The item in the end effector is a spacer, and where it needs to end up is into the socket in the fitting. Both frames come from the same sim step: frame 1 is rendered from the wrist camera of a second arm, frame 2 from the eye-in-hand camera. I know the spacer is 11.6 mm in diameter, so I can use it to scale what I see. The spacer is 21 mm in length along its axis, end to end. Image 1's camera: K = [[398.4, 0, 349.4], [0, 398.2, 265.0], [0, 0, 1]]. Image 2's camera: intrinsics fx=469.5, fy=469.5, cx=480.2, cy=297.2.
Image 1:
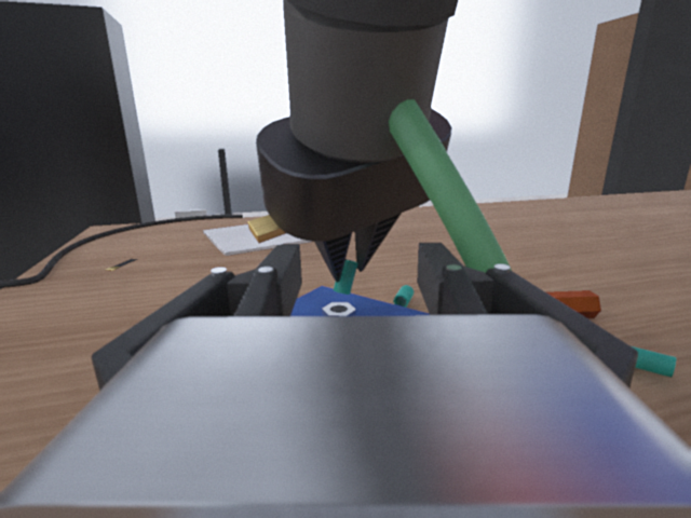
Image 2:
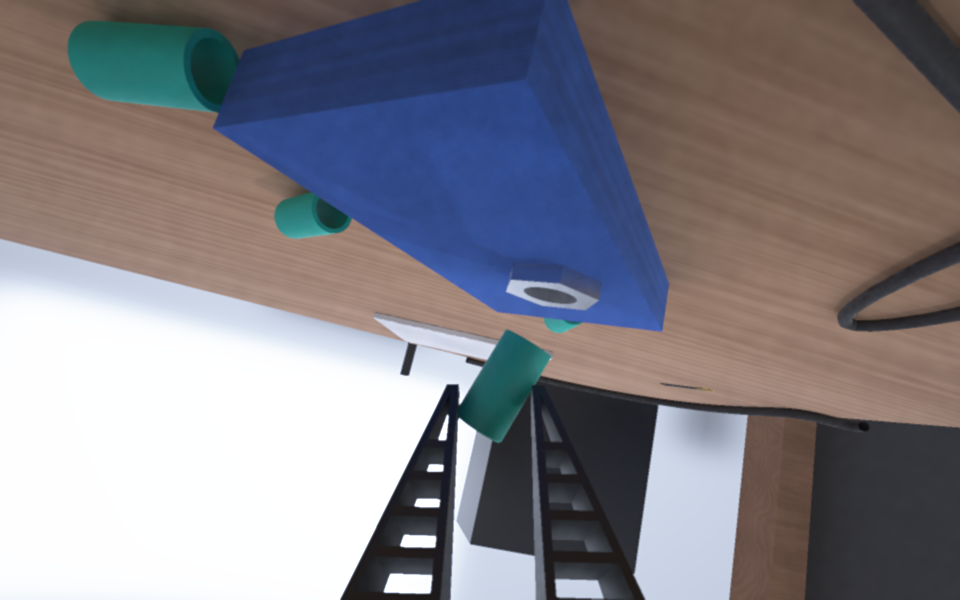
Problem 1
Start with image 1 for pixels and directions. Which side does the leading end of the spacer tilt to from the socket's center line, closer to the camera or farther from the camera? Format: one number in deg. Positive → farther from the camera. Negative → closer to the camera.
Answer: -13
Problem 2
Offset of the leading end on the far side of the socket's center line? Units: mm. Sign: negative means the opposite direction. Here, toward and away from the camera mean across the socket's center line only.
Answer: 1.6
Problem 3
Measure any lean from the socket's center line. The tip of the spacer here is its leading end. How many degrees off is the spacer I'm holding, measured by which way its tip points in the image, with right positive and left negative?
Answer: -15°
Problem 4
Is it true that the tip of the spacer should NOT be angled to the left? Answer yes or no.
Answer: yes
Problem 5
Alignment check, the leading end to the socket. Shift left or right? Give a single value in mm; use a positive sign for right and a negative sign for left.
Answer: -2.0
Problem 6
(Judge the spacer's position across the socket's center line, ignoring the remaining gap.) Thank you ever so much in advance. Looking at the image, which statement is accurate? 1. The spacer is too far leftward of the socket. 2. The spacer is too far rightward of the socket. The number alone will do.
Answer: 2
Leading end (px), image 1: [341, 291]
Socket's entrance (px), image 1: [338, 308]
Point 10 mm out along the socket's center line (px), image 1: [338, 294]
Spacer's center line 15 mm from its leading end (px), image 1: [347, 269]
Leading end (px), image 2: [528, 343]
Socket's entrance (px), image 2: [550, 295]
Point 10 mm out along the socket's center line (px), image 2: [541, 339]
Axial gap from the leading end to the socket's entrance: 11.4 mm
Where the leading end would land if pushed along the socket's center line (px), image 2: [538, 293]
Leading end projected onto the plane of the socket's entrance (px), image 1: [341, 307]
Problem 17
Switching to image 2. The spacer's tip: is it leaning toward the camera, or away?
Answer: toward
